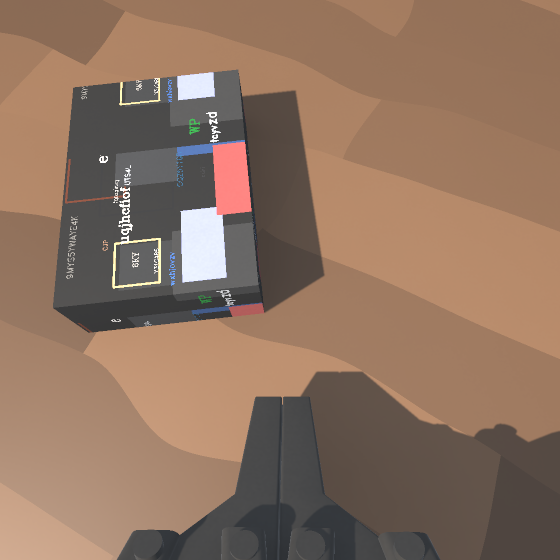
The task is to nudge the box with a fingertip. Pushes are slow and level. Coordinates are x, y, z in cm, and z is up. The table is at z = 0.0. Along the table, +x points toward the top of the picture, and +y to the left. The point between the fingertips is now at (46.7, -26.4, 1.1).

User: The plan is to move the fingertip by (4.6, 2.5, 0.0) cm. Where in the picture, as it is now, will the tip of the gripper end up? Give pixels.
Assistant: (189, 245)

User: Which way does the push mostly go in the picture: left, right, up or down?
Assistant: up

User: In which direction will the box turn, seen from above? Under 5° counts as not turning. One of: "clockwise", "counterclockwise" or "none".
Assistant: none

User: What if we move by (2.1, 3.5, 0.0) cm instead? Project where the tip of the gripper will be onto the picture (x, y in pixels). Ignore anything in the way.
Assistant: (144, 334)

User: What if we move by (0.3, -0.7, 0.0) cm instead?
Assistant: (313, 409)

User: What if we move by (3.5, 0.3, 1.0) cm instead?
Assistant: (268, 266)

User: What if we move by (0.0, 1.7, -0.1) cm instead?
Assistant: (209, 423)

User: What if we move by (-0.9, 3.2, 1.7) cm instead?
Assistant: (112, 465)
